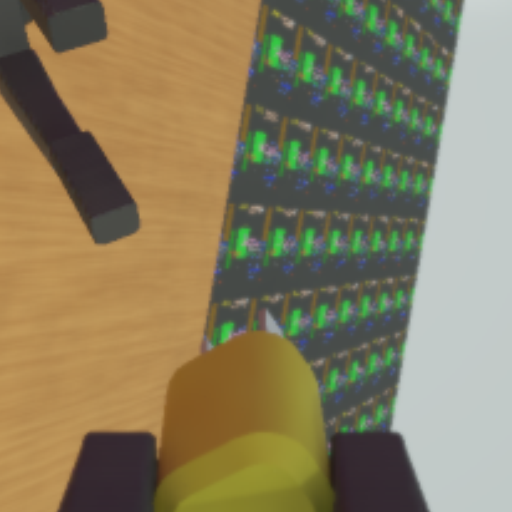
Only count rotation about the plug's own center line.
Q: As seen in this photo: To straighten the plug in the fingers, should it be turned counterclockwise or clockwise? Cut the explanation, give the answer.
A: clockwise

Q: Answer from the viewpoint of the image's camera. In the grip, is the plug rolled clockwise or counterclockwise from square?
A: counterclockwise

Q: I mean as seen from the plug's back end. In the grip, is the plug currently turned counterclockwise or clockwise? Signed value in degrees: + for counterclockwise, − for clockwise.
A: +31
